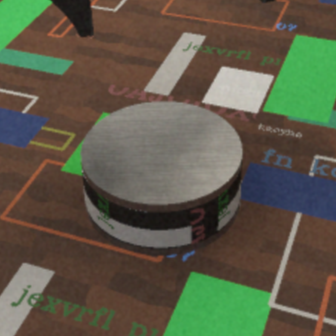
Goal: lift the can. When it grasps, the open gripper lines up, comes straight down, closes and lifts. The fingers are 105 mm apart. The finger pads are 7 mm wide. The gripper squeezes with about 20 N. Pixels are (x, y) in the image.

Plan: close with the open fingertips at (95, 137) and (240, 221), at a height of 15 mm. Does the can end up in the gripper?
Yes
